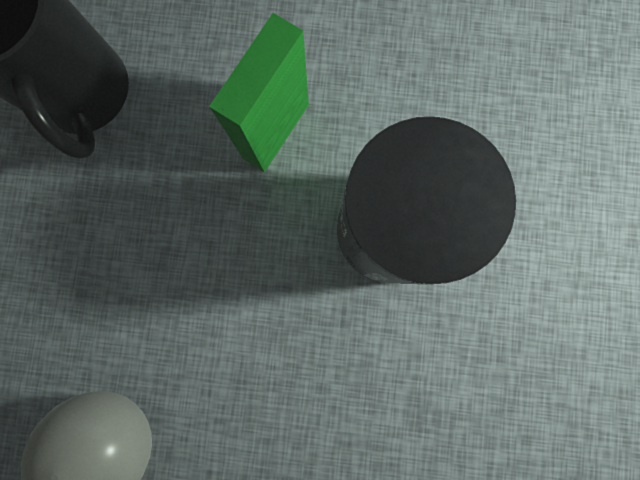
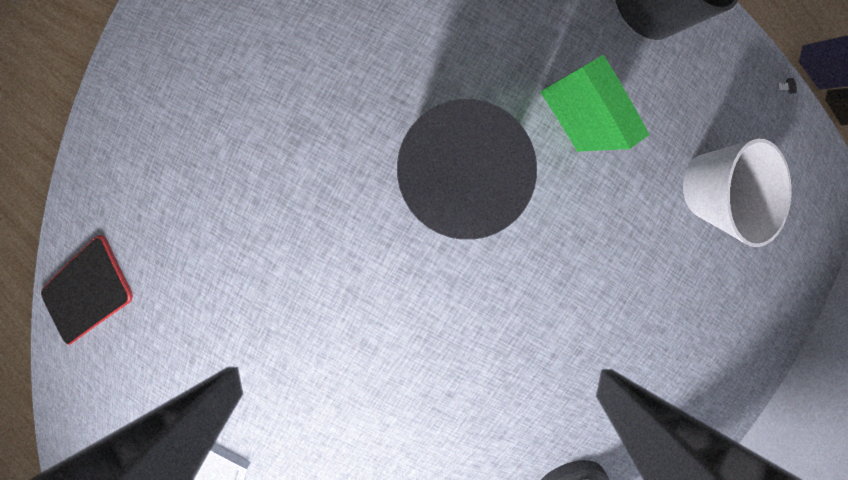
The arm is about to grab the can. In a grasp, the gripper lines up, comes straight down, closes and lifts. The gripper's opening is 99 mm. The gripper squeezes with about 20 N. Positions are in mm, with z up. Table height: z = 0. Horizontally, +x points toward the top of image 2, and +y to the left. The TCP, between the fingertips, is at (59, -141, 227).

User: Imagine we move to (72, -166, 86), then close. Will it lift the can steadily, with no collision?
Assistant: No

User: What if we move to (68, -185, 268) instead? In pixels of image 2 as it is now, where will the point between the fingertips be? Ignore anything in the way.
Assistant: (663, 450)
